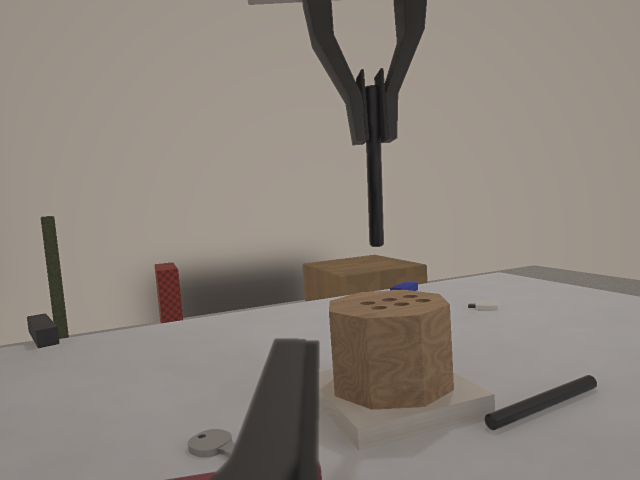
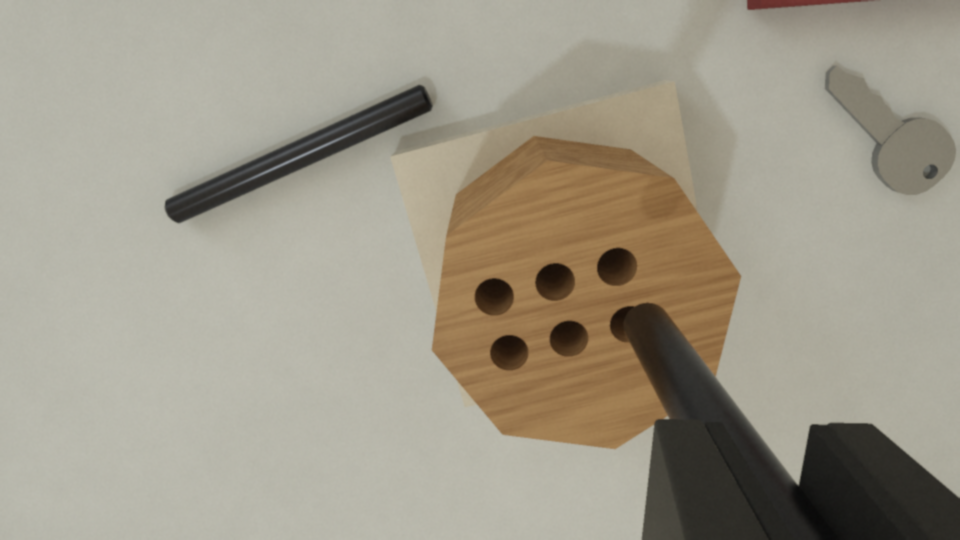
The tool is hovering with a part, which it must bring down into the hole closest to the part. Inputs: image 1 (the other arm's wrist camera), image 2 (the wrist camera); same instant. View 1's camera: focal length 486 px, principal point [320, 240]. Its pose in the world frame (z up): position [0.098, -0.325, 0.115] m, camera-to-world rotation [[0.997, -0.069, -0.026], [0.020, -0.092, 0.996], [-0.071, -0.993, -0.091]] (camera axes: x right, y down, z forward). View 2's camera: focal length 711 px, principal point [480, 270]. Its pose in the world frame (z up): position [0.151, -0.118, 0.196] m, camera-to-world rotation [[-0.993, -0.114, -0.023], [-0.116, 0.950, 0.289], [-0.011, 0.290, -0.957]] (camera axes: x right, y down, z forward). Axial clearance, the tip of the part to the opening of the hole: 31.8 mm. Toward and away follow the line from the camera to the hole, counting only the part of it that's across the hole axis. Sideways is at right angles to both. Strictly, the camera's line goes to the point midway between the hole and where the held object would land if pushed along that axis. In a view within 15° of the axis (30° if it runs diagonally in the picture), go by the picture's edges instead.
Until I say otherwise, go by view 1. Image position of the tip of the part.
[376, 246]

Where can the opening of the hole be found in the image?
[378, 307]

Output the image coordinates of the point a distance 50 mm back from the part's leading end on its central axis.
[373, 145]

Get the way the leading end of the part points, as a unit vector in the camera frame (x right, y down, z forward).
[0.05, 0.99, 0.14]

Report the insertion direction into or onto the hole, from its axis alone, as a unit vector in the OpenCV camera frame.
[0.07, 0.99, 0.09]

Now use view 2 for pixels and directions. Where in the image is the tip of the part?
[645, 323]

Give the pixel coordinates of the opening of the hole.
[617, 267]

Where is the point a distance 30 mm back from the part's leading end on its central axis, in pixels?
[693, 399]

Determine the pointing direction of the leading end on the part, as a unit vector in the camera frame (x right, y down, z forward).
[0.03, -0.24, 0.97]

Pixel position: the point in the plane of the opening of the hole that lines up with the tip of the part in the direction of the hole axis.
[612, 267]

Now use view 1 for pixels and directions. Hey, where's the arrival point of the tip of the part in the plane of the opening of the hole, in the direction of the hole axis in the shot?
[380, 307]

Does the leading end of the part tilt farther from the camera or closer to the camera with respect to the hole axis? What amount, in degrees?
farther, 2.8 degrees

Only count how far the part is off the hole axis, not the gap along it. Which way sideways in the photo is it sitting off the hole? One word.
right
